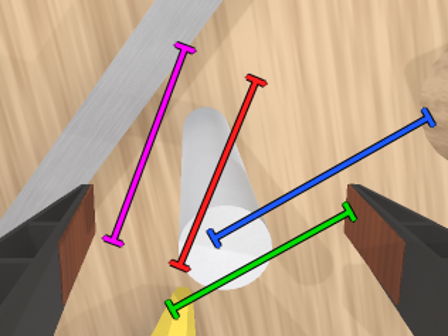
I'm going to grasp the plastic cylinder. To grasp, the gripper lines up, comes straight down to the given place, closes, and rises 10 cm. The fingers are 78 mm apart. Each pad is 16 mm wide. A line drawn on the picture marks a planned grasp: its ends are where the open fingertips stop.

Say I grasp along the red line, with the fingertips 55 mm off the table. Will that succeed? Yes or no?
Yes
